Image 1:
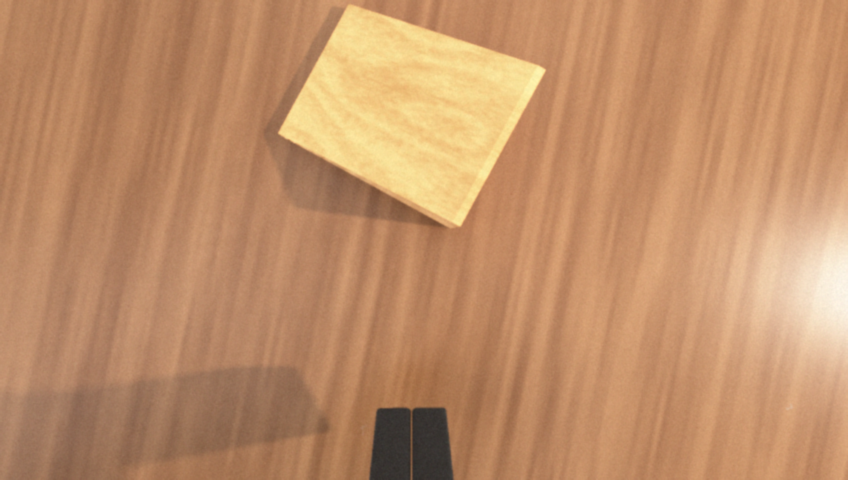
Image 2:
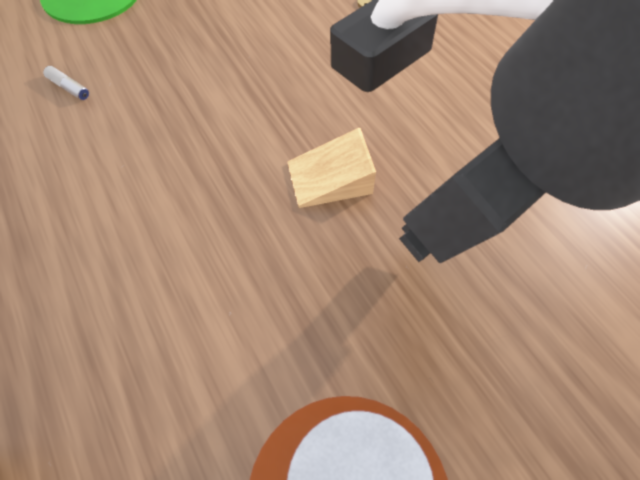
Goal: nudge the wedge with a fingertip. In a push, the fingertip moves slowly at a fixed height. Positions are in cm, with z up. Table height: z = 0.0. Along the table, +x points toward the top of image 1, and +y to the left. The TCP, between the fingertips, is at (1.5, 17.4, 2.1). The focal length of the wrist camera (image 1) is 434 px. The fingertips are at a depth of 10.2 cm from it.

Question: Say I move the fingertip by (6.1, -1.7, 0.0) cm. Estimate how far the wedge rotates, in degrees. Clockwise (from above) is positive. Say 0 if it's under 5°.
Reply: -21

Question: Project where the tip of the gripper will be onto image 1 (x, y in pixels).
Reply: (482, 179)

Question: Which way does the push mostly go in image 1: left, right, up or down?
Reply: up

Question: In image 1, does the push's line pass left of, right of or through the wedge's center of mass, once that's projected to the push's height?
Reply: Right of it

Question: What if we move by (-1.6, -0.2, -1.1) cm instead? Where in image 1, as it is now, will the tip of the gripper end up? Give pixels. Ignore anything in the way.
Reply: (420, 478)

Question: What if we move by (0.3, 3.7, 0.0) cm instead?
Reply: (250, 425)
